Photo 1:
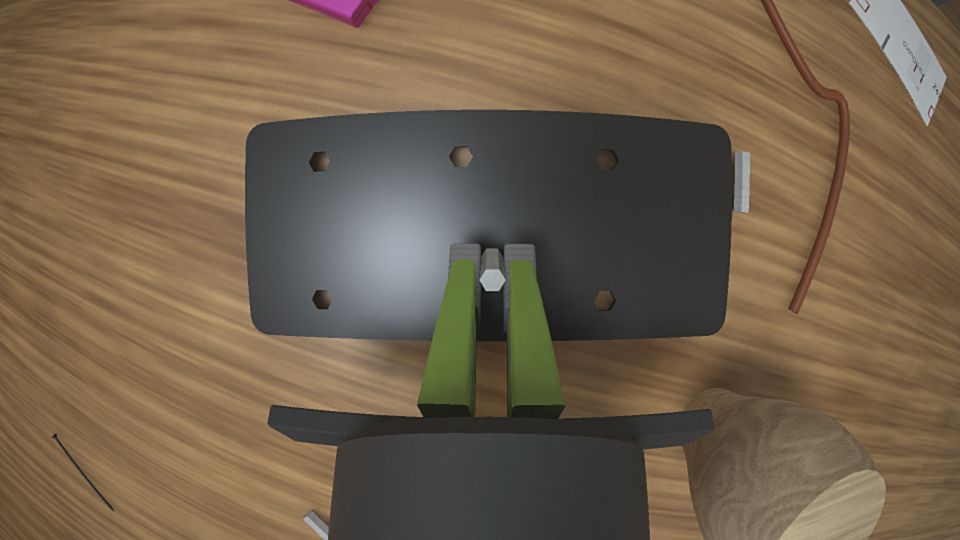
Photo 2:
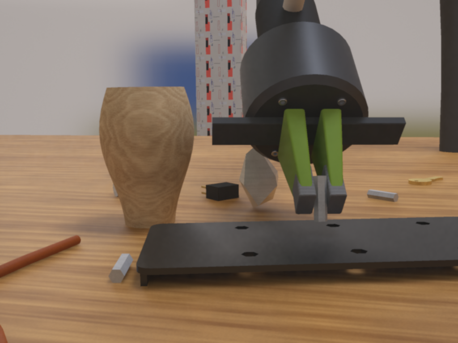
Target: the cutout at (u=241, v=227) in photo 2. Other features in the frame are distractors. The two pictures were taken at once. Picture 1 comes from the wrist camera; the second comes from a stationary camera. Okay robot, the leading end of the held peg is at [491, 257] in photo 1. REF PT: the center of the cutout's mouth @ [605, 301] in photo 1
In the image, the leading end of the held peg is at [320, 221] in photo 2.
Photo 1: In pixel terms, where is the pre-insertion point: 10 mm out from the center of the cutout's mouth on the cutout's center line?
[612, 306]
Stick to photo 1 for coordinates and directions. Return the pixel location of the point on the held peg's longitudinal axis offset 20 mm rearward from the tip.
[492, 275]
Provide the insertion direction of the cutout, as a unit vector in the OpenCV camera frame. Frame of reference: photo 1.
[0.01, -0.13, 0.99]
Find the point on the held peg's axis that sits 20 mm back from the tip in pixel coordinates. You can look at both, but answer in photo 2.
[319, 183]
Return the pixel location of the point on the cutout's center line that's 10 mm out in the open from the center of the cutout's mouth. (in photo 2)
[241, 210]
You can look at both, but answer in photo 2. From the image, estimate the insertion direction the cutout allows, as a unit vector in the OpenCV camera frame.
[0.01, 0.99, 0.14]
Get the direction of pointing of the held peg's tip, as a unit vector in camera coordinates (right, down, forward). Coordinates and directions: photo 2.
[0.02, 1.00, -0.02]
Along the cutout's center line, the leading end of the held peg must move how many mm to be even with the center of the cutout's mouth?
6.6 mm
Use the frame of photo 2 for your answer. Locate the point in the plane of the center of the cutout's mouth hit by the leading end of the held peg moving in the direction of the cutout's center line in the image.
[320, 233]
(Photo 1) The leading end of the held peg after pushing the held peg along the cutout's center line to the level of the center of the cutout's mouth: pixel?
[491, 255]
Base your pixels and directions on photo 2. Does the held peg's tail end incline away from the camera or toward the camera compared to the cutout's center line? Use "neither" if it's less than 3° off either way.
away
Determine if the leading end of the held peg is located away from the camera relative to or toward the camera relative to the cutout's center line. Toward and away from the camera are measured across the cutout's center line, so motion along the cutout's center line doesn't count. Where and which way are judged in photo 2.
toward
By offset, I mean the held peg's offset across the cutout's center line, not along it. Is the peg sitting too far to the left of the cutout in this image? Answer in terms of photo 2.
No
